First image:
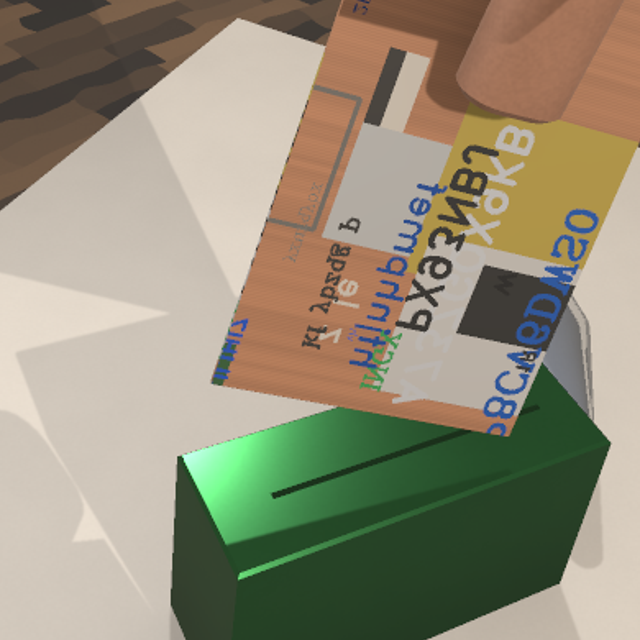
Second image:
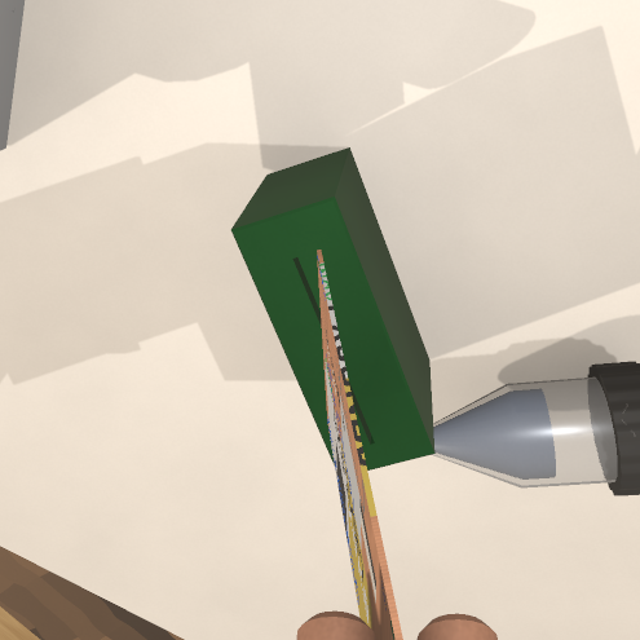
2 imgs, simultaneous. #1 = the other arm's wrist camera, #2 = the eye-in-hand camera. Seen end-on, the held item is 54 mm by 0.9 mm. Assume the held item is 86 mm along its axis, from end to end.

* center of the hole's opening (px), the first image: (413, 448)
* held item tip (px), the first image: (365, 410)
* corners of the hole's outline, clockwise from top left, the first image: (276, 491), (532, 405), (536, 410), (279, 497)
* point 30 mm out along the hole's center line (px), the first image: (441, 322)
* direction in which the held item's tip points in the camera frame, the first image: [-0.33, 0.90, 0.30]
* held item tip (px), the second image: (324, 343)
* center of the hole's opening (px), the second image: (335, 354)
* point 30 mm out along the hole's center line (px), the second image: (320, 438)
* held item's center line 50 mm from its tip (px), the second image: (366, 572)
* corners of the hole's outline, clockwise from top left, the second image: (294, 262), (299, 261), (373, 439), (368, 441)
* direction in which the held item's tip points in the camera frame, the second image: [-0.19, -0.51, 0.84]
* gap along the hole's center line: 11 mm
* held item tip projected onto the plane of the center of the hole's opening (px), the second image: (330, 317)
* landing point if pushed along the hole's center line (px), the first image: (357, 455)

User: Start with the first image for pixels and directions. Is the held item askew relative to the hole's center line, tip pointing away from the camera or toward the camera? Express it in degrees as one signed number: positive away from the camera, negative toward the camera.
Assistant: -18.3

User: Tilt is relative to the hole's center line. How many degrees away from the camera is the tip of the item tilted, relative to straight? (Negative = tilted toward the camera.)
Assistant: -18.3°

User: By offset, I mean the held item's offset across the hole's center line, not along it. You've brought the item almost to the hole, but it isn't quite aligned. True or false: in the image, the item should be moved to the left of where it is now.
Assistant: False

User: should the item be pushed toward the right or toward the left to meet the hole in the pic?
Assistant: toward the right

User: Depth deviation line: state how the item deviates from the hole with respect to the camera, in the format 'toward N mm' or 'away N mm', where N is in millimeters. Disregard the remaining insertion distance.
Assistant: toward 4 mm

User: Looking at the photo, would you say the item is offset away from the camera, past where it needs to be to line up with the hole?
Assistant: No

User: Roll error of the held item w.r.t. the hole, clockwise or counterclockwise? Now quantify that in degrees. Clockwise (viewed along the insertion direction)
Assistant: clockwise, 18.1 degrees

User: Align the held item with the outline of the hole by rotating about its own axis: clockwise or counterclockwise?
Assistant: counterclockwise

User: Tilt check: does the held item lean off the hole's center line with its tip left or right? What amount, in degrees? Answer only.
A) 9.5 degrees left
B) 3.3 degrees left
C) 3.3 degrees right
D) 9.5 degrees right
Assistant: A

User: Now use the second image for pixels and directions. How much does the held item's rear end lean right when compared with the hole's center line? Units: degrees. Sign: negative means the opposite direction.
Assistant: 16.7

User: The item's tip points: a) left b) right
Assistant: a
